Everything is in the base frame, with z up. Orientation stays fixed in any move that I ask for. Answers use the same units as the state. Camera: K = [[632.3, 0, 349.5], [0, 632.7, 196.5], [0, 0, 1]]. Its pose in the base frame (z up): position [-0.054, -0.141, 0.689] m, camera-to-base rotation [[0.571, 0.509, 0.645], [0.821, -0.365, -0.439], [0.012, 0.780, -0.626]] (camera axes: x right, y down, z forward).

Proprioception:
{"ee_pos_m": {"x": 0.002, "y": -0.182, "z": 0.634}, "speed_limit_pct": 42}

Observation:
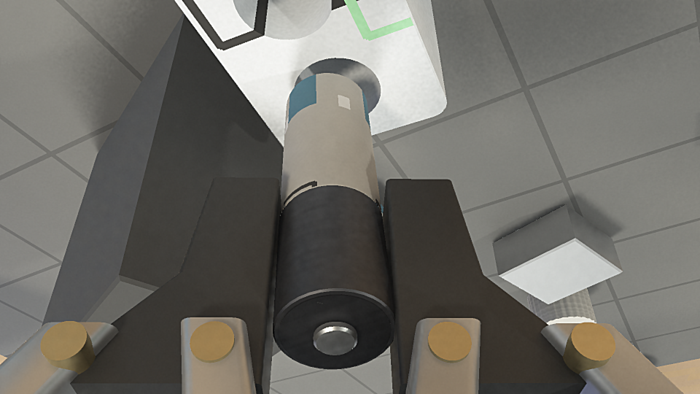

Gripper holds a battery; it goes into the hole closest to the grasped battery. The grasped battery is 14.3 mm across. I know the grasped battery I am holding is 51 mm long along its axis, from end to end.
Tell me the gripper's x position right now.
0.002

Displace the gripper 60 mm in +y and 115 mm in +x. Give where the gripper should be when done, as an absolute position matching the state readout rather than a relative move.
{"x": 0.117, "y": -0.122, "z": 0.634}

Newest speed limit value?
42%

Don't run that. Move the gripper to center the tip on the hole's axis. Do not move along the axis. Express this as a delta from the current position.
{"x": 0.001, "y": 0.002, "z": 0.000}
